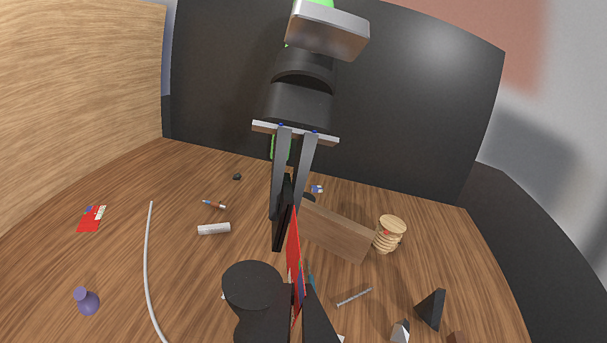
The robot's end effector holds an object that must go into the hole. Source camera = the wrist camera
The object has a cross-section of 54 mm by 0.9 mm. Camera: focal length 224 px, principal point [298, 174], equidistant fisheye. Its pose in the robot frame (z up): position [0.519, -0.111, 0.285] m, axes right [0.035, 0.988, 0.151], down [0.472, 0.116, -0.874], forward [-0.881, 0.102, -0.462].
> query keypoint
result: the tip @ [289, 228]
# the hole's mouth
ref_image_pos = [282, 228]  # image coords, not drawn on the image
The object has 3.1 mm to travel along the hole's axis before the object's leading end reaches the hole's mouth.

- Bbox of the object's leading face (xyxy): [285, 206, 294, 247]
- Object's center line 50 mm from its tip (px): [293, 272]
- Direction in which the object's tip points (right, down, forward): [-0.09, -0.48, 0.87]
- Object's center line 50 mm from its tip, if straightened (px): [294, 269]
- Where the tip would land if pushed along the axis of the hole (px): [289, 226]

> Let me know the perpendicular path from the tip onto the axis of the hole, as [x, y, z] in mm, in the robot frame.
[0.6, -6.5, -3.2]

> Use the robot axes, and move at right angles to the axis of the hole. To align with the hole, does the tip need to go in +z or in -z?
-z

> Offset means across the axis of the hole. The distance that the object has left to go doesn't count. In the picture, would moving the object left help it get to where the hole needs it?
Yes

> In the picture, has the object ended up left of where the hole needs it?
No

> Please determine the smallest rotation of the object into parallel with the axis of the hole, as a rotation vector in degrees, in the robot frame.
[0, -4, 0]

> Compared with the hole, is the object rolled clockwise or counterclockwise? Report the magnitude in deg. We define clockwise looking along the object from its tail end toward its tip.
Counterclockwise, 5°

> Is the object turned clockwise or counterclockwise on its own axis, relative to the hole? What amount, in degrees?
Counterclockwise, 5°

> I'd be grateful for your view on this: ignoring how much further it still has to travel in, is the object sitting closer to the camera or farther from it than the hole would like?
closer

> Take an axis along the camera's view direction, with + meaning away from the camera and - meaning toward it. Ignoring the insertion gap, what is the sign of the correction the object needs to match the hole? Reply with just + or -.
+

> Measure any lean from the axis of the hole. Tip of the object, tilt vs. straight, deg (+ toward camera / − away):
4°

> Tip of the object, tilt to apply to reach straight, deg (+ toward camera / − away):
-4°

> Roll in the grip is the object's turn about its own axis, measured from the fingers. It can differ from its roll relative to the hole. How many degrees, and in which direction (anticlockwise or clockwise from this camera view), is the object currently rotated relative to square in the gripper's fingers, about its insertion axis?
9°, clockwise

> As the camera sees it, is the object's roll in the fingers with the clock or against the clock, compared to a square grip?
with the clock
